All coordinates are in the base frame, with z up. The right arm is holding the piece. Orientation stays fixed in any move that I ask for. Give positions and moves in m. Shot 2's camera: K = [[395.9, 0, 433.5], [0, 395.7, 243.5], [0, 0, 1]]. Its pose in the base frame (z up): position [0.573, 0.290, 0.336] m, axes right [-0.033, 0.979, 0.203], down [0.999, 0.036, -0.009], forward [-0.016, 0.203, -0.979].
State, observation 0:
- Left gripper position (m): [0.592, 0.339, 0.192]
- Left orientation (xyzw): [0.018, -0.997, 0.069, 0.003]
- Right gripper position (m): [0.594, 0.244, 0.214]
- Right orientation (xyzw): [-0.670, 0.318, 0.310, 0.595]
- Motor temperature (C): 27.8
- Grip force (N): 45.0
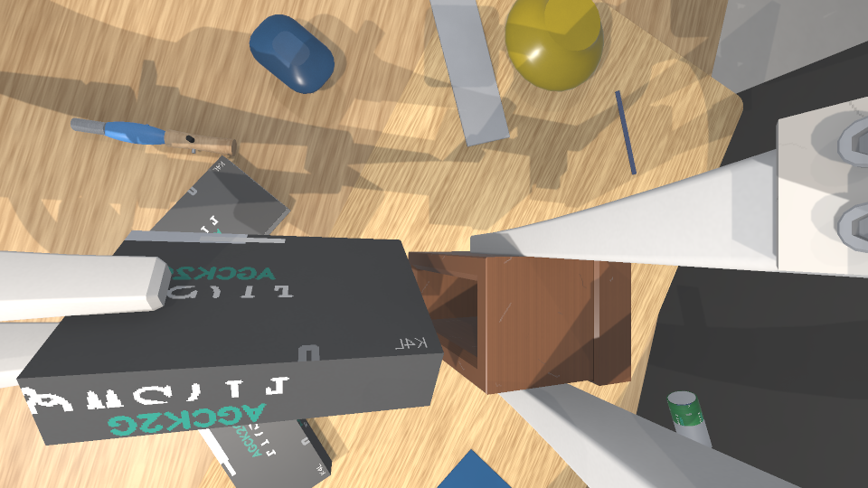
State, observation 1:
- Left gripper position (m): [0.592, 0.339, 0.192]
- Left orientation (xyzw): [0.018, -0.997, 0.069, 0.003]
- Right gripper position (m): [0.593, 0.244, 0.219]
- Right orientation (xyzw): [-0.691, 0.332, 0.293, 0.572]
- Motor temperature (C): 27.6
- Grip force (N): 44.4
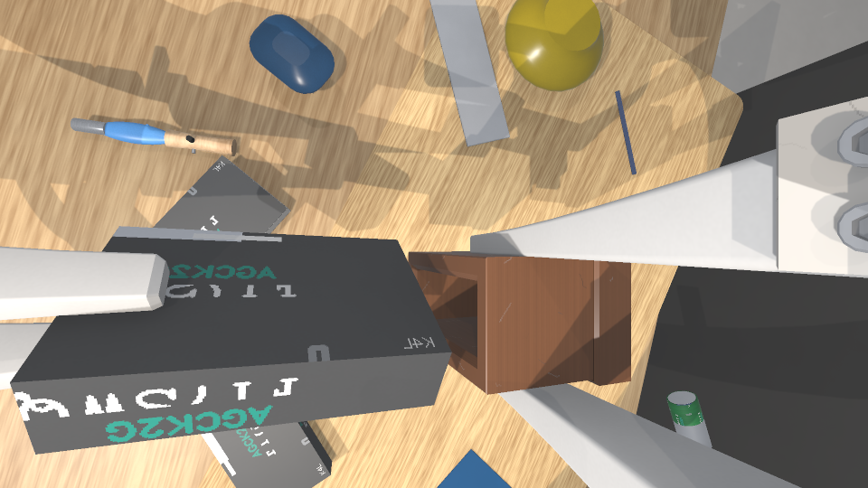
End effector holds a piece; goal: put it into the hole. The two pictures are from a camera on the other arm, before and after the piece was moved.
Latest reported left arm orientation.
[0.018, -0.997, 0.069, 0.003]

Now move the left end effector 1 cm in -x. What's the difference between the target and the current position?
[-0.010, 0.000, 0.000]
